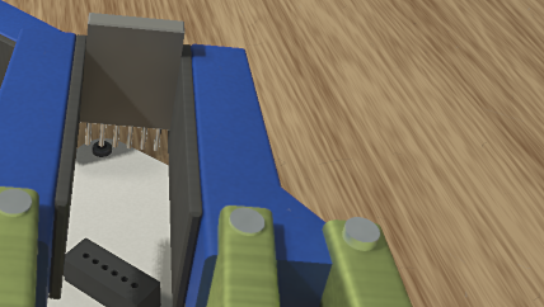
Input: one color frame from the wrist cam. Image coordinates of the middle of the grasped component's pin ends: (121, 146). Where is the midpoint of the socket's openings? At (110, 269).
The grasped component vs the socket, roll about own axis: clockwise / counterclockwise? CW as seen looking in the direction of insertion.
counterclockwise

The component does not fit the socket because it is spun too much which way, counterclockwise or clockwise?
counterclockwise

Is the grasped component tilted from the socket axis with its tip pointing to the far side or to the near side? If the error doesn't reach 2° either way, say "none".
far side

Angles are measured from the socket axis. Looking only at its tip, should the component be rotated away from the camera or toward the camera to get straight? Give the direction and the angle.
Toward the camera, 3°

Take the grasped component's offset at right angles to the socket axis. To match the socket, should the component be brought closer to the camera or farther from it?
Closer

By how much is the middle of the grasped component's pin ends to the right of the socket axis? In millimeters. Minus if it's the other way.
4

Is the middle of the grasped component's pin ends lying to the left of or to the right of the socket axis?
right

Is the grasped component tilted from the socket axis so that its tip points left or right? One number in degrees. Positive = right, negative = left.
-8

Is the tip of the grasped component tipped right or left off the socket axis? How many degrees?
8° left
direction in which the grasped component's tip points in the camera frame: [-0.10, 0.84, 0.53]
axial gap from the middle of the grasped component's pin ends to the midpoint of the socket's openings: 28 mm
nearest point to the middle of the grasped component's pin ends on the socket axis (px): (102, 159)
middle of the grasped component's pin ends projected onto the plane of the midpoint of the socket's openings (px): (127, 256)
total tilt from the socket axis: 8°
